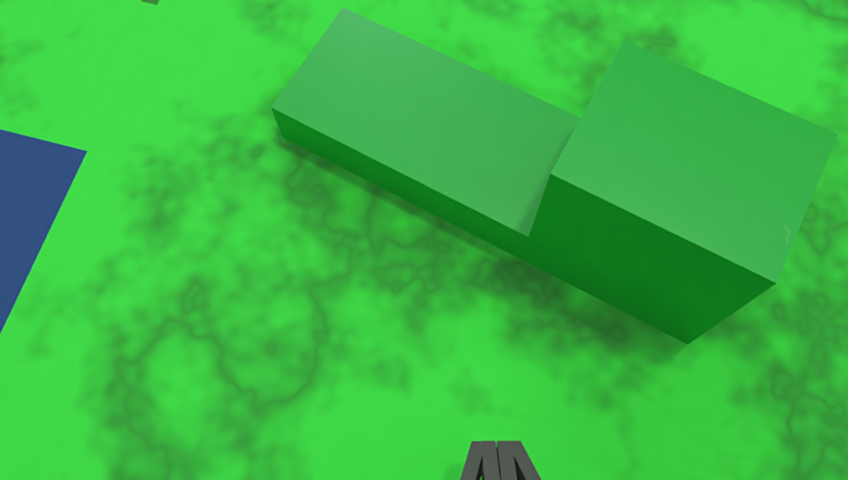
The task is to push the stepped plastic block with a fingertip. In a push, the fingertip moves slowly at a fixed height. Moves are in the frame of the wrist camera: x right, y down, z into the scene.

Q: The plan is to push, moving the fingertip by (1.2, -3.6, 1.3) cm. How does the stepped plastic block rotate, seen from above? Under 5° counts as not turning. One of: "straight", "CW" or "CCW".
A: straight
